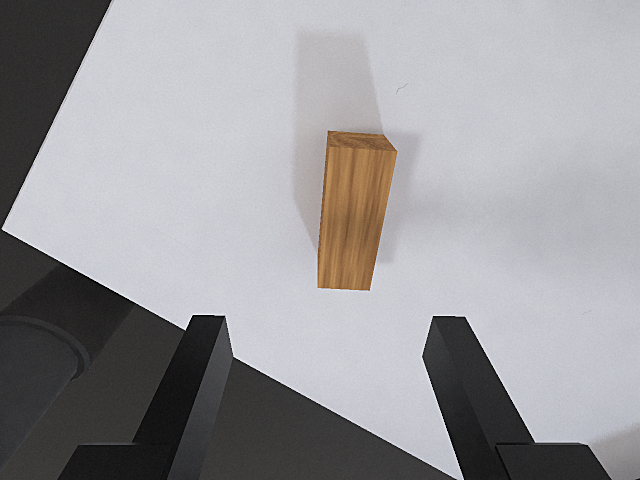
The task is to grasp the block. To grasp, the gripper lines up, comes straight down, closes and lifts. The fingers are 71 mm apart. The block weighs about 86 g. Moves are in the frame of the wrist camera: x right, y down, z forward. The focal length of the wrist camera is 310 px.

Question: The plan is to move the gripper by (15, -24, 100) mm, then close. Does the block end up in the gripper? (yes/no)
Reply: yes

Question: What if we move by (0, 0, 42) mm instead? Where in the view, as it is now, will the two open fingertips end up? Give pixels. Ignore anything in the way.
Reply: (254, 309) and (397, 310)

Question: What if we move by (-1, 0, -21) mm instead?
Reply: (205, 358) and (449, 359)

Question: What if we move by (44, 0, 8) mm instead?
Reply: (350, 329) and (533, 330)

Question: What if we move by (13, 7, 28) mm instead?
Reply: (276, 331) and (434, 332)
